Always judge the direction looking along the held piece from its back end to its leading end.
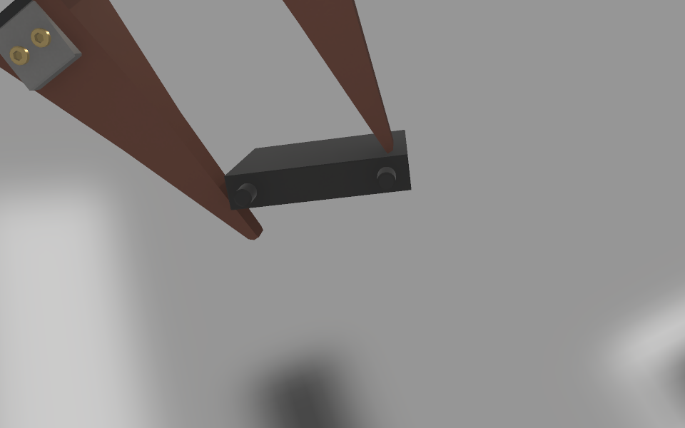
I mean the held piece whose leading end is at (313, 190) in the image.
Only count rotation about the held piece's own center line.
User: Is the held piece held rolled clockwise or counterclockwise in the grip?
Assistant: counterclockwise
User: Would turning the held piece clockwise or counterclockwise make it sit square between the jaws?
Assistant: clockwise
